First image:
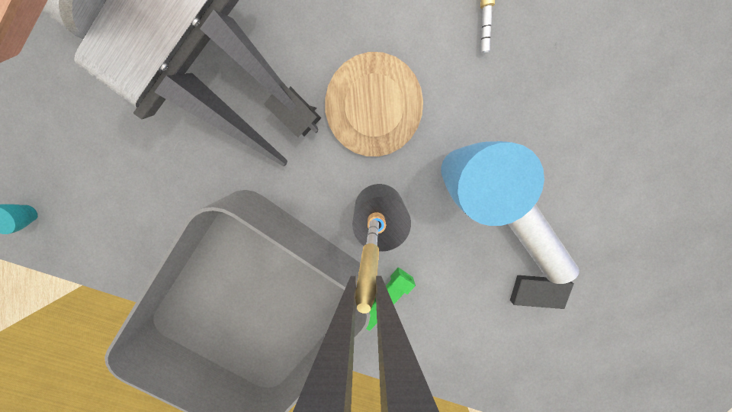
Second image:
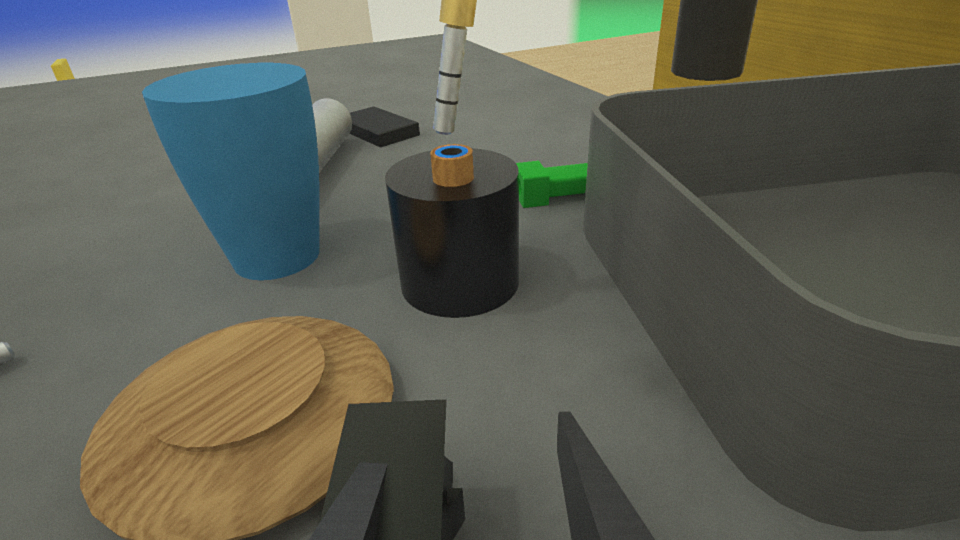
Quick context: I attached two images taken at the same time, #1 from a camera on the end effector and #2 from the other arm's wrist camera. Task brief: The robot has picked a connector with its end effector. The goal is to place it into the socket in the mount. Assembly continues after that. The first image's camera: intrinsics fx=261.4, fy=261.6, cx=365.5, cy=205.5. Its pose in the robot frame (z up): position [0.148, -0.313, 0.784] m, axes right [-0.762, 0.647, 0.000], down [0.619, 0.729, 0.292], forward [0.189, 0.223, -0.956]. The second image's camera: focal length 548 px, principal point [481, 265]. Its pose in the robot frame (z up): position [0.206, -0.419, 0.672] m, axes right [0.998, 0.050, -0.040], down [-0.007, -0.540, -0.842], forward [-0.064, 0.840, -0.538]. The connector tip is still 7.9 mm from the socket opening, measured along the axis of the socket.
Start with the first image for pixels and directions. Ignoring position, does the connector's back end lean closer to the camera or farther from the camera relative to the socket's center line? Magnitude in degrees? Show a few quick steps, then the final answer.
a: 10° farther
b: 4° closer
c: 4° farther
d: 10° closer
Tip at [374, 223]
50 mm back along its center line: [367, 274]
If it were straight, that would be at [377, 259]
The difference has a component of 15.1 px farther from the camera
At about 1.78 px/mm, that's 15.1 / 1.78 = 8.5 mm
Its back end leans asin(8.5 / 50) = 10° that way, so its tip points closer to the camera
Answer: a

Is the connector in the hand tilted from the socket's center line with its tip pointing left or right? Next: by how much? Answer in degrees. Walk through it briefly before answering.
Tip at [374, 223]
50 mm back along its center line: [367, 274]
If it were straight, that would be at [377, 259]
The difference has a component of 11.0 px left
At about 2.0 px/mm, that's 11.0 / 2.0 = 5.5 mm
Its back end leans asin(5.5 / 50) = 6° that way, so its tip points right
Answer: 6° right

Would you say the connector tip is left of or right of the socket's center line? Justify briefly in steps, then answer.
Tip at [374, 223], socket at [376, 225]
Gap along the axis ≈ 7.9 mm
Pushed straight in, it lands at [373, 219]
Its miss has a component of 2.2 px left
Scale that way ≈ 1.42 px/mm
Offset = 2.2 / 1.42 = 1.5 mm
Answer: Left

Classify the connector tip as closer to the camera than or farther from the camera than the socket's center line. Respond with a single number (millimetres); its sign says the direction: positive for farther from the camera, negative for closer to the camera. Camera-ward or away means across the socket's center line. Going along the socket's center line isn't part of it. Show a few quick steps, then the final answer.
The first image: tip at [374, 223], socket at [376, 225]
The second image: tip at [443, 132], socket at [451, 151]
Let g be the gap along the axis, d the offset away from the first image's camera, and s the offset to the right in the first image
s ≈ -1.6 mm
In the first image it looks -1.6 mm out along the axis: 0.36 g + 0.93 d + 0.01 s = -1.6
In the second image it looks 5.7 mm out along the axis: 0.94 g + 0.26 d + 0.23 s = 5.7
Solving: g = 7.8 mm, d = -4.7 mm
Answer: -4.7

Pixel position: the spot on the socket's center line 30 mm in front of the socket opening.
[378, 243]

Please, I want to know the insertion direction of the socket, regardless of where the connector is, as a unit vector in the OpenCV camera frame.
[0.00, -0.29, 0.96]

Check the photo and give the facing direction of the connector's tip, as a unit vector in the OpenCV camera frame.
[0.09, -0.46, 0.88]

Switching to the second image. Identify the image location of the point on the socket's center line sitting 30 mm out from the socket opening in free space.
[444, 50]

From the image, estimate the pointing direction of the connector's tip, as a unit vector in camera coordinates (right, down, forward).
[-0.15, 0.87, 0.47]

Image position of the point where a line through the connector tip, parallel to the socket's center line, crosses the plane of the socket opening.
[445, 157]

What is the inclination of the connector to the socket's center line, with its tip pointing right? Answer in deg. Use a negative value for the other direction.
-11
